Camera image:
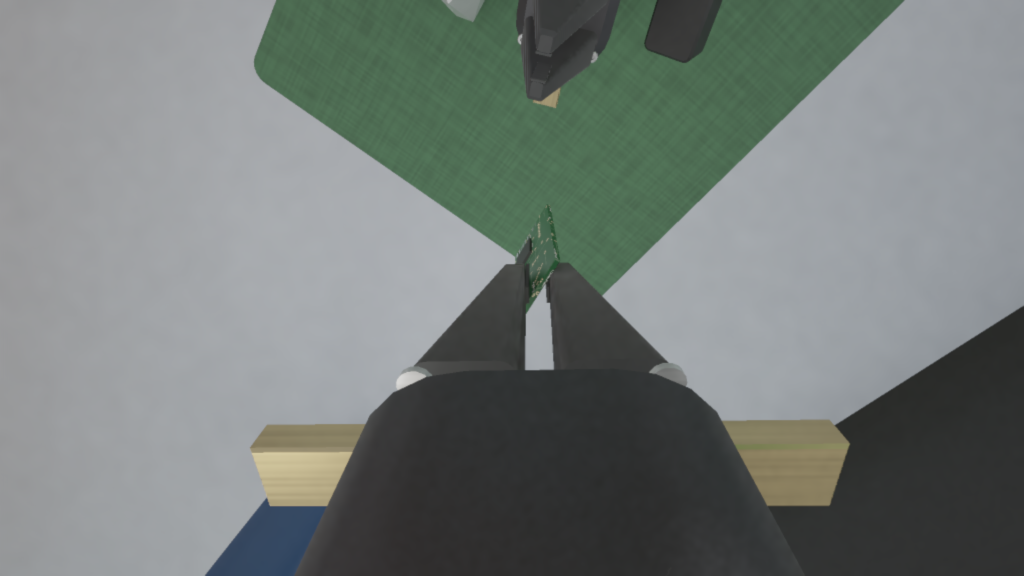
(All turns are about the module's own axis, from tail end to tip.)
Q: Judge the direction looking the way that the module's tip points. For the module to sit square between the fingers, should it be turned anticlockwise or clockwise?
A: Anticlockwise
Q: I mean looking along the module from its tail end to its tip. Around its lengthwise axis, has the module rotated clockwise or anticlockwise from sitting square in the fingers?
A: Clockwise
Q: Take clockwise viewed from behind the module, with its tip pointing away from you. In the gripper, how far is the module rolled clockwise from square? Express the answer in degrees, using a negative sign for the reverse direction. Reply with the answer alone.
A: 31.0
